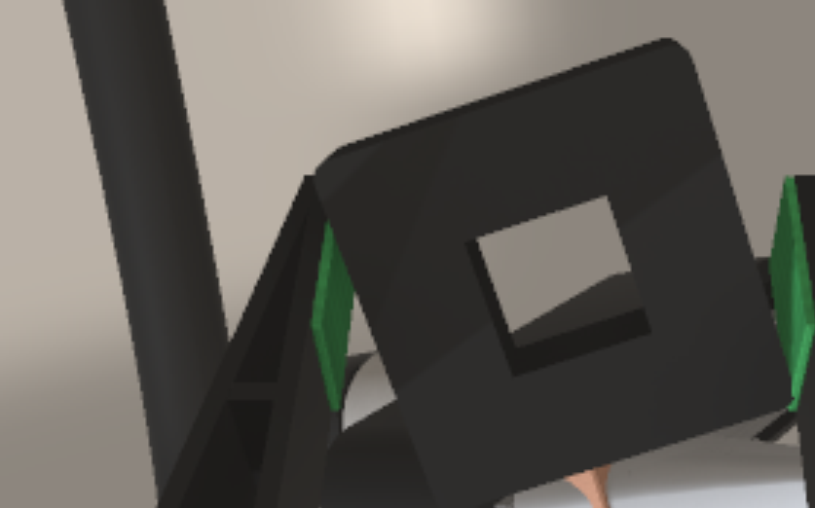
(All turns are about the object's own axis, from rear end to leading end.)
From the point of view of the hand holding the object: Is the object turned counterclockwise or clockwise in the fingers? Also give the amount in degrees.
18° counterclockwise

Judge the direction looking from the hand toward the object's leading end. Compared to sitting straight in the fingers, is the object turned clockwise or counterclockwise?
Counterclockwise

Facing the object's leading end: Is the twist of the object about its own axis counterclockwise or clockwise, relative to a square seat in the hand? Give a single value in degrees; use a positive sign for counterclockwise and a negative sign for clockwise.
-18

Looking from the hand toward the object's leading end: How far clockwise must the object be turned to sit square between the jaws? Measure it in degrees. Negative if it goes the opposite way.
18
